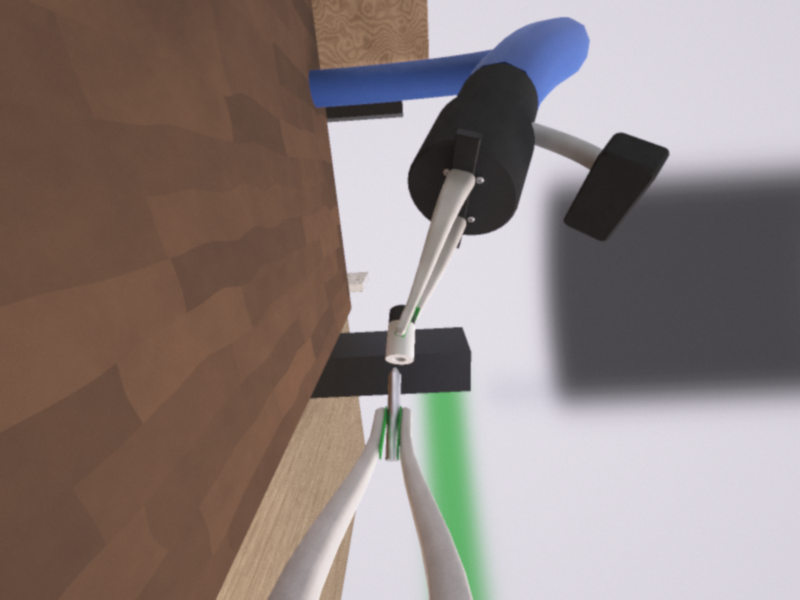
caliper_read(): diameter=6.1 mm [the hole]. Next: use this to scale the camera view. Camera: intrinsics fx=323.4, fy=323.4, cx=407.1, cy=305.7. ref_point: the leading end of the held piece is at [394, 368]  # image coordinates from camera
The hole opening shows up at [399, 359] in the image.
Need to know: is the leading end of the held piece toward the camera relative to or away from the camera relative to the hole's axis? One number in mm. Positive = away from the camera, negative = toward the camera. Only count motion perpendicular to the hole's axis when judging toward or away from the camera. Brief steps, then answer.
Leading end at [394, 368], hole at [399, 359]
Gap along the axis ≈ 7.2 mm
Pushed straight in, it lands at [395, 353]
Its miss has a component of 5.5 px toward the camera
Scale that way ≈ 0.7 px/mm
Offset = 5.5 / 0.7 = 7.9 mm
=> -7.9
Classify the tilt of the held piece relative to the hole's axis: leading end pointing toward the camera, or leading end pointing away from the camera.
away
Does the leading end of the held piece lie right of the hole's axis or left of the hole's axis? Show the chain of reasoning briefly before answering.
Leading end at [394, 368], hole at [399, 359]
Gap along the axis ≈ 7.2 mm
Pushed straight in, it lands at [395, 353]
Its miss has a component of 3.9 px left
Scale that way ≈ 2.03 px/mm
Offset = 3.9 / 2.03 = 1.9 mm
=> left
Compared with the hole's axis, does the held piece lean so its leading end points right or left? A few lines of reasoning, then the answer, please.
Leading end at [394, 368]
30 mm back along its center line: [392, 434]
If it were straight, that would be at [390, 436]
The difference has a component of 2.5 px right
At about 2.37 px/mm, that's 2.5 / 2.37 = 1.1 mm
Its tail end leans asin(1.1 / 30) = 2° that way, so its leading end points left
=> left
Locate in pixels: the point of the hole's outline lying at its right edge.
[405, 360]
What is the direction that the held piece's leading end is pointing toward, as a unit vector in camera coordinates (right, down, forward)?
[0.00, -0.81, 0.58]
